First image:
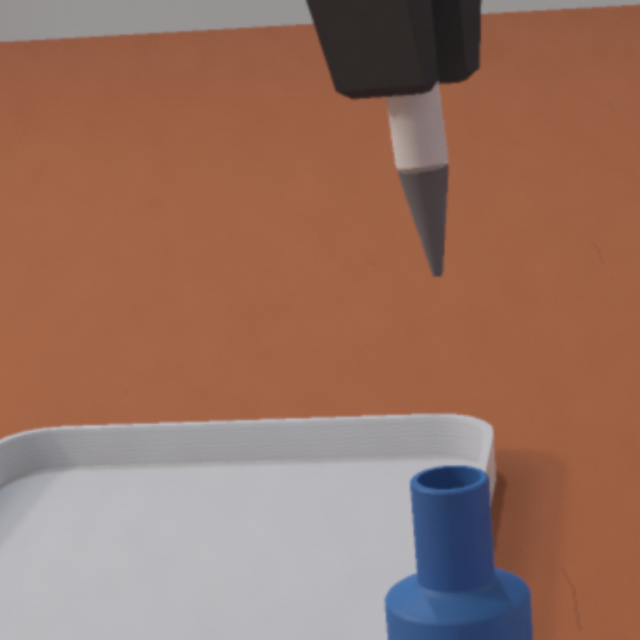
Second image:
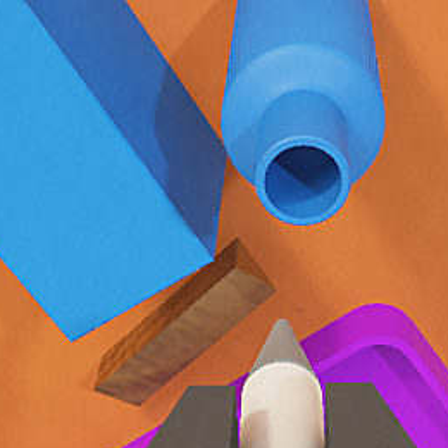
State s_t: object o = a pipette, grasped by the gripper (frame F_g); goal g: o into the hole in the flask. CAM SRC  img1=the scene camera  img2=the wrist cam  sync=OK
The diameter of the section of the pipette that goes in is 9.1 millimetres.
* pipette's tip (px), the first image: [437, 275]
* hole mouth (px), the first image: [449, 477]
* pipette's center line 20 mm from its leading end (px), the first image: [422, 163]
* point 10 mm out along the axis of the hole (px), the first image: [445, 427]
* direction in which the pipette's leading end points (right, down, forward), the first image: [0.14, 0.94, 0.30]
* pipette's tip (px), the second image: [282, 325]
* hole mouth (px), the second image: [303, 182]
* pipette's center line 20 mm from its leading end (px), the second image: [282, 398]
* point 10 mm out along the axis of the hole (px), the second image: [303, 210]
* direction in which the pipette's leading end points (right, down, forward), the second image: [0.02, -0.52, 0.85]
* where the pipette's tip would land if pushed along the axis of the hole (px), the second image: [285, 196]
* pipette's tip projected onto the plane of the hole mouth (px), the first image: [452, 484]
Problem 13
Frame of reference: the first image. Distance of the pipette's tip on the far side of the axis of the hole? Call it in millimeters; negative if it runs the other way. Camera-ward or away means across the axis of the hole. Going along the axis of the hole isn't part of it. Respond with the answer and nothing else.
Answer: -3.6
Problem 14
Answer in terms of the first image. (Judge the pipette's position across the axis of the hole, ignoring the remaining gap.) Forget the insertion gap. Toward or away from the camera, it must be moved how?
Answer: Away from the camera
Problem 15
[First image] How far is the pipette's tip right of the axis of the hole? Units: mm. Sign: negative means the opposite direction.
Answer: +0.5
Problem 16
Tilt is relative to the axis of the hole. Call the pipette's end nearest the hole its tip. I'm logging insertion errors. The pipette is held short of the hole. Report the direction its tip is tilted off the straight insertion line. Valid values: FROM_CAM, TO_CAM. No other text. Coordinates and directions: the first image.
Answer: TO_CAM
